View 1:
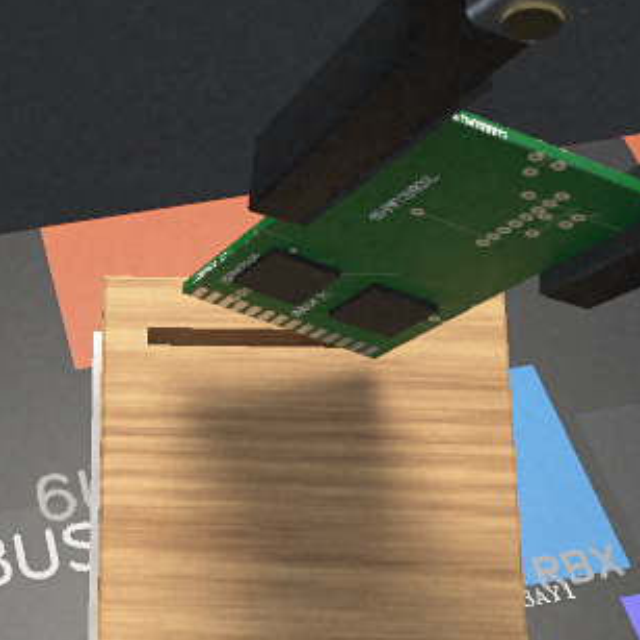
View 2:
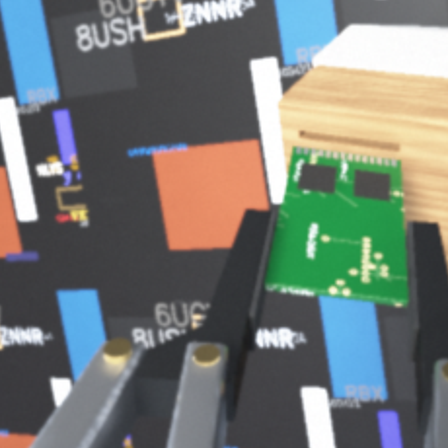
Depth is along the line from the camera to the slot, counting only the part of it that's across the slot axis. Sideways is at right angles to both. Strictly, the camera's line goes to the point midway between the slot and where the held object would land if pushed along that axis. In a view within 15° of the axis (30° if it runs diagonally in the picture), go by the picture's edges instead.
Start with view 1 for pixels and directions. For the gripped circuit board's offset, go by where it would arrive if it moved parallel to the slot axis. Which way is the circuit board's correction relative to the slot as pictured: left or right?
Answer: Left
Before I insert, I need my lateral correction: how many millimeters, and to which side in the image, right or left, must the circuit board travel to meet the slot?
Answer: 2 mm, left
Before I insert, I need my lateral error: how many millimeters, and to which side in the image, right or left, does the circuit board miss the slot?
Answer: 2 mm, right
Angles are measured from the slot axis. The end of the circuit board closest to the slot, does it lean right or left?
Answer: It leans left.
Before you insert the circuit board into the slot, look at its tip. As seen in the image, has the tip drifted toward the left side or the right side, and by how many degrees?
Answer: The left side, 18.9 degrees
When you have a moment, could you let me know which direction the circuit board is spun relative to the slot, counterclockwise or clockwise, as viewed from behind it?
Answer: Clockwise
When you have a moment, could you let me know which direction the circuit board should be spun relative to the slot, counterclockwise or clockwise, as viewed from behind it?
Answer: Counterclockwise
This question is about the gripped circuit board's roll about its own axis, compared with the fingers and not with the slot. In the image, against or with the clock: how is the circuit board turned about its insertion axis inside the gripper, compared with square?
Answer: with the clock
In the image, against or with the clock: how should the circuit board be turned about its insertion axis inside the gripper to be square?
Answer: against the clock
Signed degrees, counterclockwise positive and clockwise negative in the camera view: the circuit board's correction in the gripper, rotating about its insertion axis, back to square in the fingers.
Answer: 3.9°
